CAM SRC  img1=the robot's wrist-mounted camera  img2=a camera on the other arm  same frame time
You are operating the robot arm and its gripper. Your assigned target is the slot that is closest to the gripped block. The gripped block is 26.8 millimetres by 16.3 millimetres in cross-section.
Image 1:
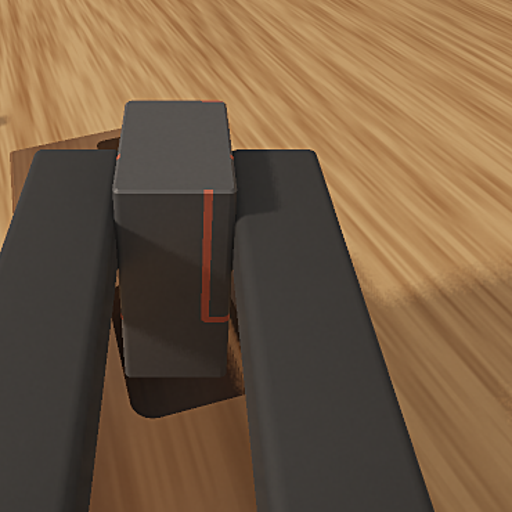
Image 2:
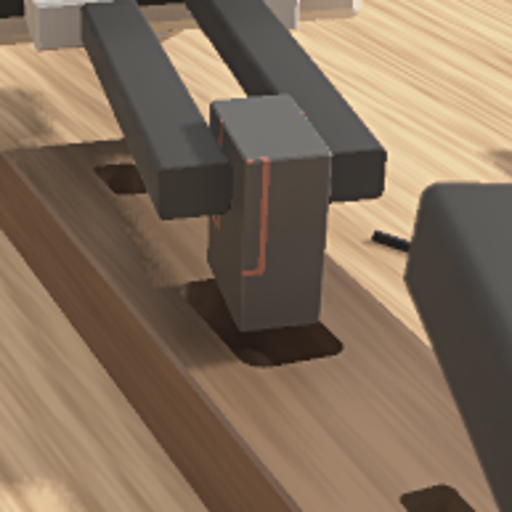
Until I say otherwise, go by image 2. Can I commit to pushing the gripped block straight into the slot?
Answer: Not yet. Swing the gripped block's back end 5° right and 4° farther from the camera, pivoting on its lower end. Turn it 13° counterclockwise, as seen from its back end. Then guide it straight in.
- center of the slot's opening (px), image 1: (179, 332)
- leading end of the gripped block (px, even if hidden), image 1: (176, 319)
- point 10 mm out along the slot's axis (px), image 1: (173, 293)
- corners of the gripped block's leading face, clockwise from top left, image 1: (136, 271), (216, 271), (223, 376), (127, 376)
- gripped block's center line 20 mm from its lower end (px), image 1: (175, 229)
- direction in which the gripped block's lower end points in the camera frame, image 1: [0.00, 0.82, 0.58]
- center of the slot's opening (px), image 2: (259, 317)
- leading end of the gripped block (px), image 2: (261, 291)
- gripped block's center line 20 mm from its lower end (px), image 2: (266, 202)
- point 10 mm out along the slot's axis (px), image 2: (266, 273)
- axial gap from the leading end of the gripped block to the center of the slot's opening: 5.1 mm
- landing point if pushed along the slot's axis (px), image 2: (258, 313)
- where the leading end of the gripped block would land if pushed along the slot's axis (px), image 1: (179, 338)

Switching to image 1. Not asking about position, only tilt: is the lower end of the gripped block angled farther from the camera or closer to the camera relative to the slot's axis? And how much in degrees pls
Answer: 1° closer

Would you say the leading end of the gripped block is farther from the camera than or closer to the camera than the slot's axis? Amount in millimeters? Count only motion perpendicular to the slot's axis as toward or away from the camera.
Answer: 1.4 mm closer
